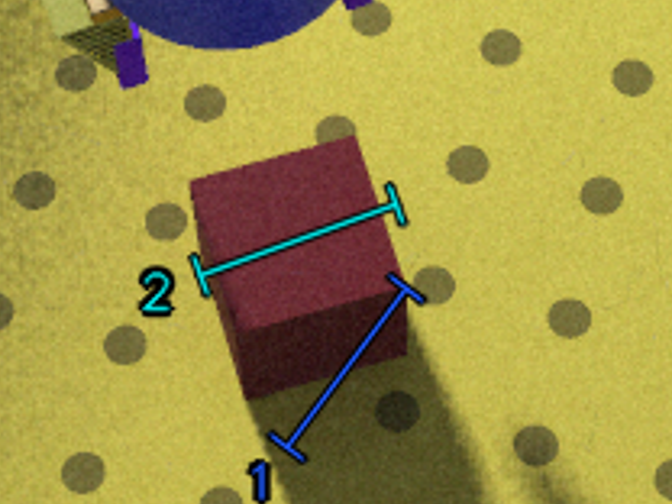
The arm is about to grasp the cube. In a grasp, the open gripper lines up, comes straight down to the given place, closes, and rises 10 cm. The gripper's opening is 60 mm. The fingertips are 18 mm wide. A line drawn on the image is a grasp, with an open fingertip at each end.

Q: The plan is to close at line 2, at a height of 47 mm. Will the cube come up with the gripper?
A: Yes.
